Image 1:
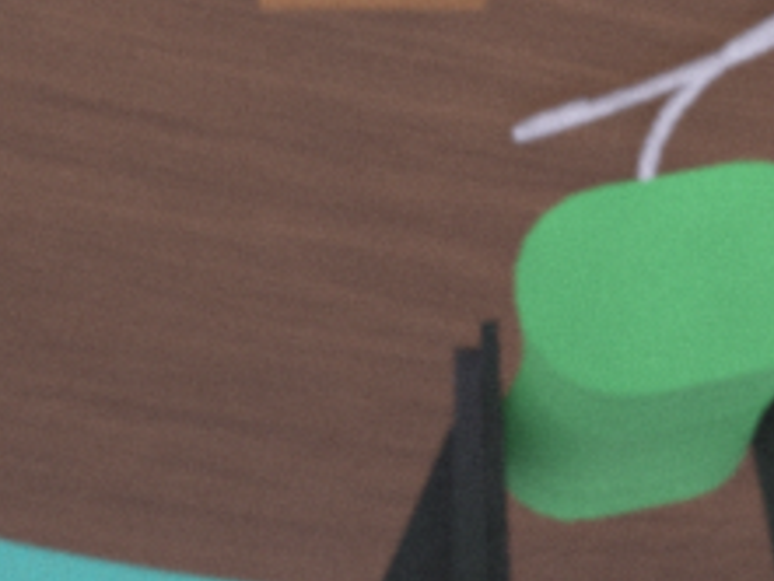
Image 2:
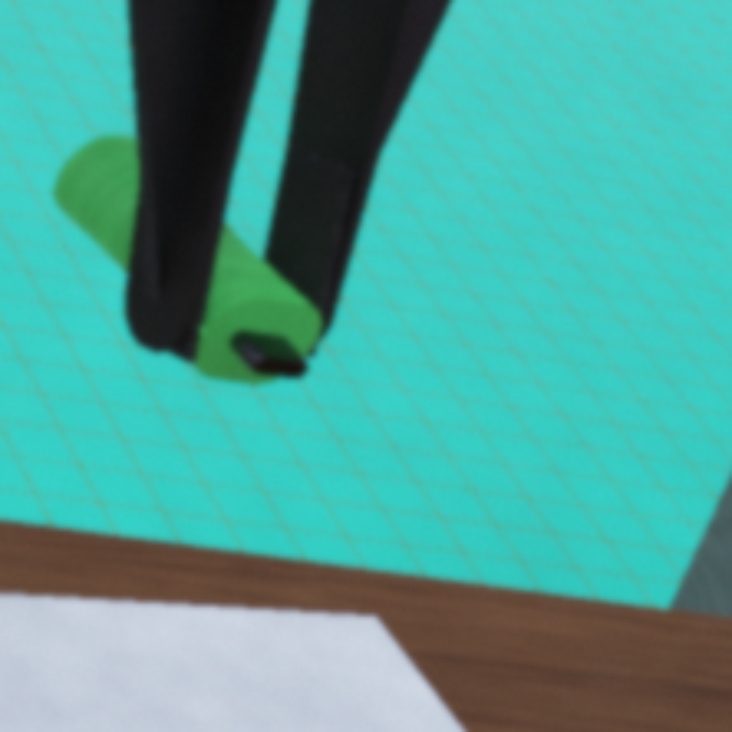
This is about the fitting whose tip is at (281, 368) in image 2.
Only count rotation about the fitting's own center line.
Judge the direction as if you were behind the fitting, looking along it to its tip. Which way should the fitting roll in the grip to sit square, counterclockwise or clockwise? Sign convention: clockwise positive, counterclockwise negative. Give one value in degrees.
9
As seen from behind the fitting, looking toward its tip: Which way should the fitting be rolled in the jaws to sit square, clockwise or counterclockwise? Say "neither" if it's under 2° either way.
clockwise
